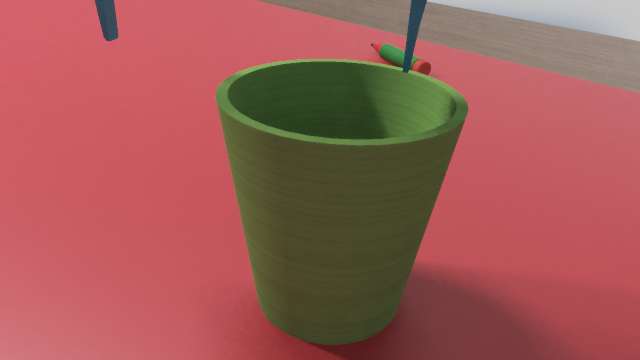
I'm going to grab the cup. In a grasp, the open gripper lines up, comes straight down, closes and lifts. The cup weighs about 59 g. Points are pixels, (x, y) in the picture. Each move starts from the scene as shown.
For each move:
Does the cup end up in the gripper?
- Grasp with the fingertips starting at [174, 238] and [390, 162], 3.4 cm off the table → Yes.
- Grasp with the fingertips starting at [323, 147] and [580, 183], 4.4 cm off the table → No.
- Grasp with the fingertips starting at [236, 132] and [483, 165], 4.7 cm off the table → No.
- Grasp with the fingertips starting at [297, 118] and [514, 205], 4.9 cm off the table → No.
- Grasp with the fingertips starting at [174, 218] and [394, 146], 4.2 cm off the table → Yes.
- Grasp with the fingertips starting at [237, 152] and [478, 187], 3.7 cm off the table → No.
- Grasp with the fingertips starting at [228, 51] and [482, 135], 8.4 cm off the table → No.
